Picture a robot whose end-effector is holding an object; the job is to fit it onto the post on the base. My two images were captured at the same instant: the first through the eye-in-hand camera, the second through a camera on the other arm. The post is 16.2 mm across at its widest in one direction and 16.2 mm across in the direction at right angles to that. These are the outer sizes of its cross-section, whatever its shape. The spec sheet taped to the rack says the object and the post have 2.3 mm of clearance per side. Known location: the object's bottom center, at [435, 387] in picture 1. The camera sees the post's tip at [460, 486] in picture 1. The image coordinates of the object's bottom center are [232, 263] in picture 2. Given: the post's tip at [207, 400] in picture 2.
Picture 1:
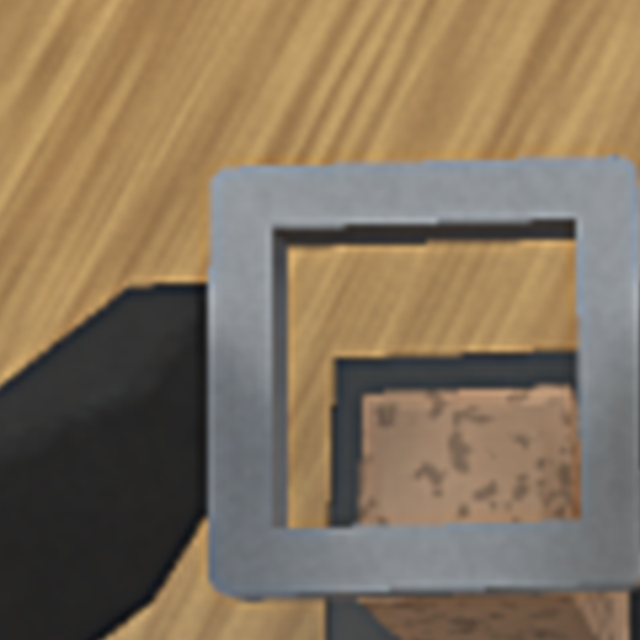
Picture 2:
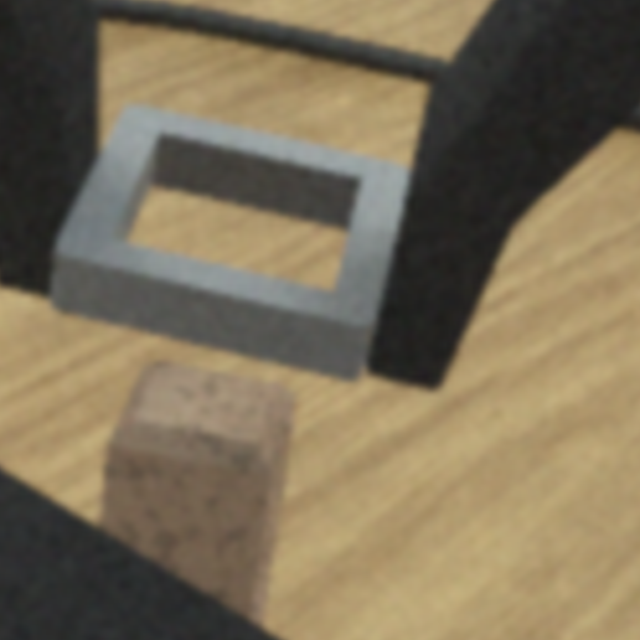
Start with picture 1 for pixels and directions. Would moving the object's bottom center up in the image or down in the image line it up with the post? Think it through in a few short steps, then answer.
Bottom at [435, 387], post at [460, 486]
Gap along the axis ≈ 13.3 mm
Pushed straight on, it lands at [465, 435]
Its miss has a component of 50.5 px up in the image
Scale that way ≈ 12.82 px/mm
Offset = 50.5 / 12.82 = 3.9 mm
Answer: Down
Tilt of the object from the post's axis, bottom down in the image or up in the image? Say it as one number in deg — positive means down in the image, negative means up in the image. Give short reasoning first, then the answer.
Bottom at [435, 387]
10 mm back along its center line: [419, 363]
If it were straight, that would be at [409, 346]
The difference has a component of 17.1 px down in the image
At about 14.39 px/mm, that's 17.1 / 14.39 = 1.2 mm
Its tail end leans asin(1.2 / 10) = 7° that way, so its bottom points up in the image
Answer: -7
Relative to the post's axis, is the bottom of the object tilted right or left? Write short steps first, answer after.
Bottom at [435, 387]
10 mm back along its center line: [419, 363]
If it were straight, that would be at [409, 346]
The difference has a component of 10.4 px right
At about 14.87 px/mm, that's 10.4 / 14.87 = 0.7 mm
Its tail end leans asin(0.7 / 10) = 4° that way, so its bottom points left
Answer: Left
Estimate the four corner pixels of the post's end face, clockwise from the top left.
[382, 411], [541, 405], [540, 562], [379, 567]
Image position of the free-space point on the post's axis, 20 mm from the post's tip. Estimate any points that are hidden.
[413, 416]
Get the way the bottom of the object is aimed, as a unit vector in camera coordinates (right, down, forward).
[0.01, 0.17, 0.99]
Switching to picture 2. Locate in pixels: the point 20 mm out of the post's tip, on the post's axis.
[228, 215]
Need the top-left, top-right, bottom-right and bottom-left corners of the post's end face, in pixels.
[160, 360], [278, 383], [257, 443], [133, 419]
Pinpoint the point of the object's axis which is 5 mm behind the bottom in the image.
[239, 220]
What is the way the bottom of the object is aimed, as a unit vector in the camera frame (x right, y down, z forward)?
[-0.04, 0.79, 0.62]
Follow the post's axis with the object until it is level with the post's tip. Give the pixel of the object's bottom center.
[218, 382]
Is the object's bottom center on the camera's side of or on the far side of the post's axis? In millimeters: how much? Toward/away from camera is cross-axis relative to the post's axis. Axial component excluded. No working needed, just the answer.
Far side, 3.9 mm
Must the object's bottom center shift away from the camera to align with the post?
No
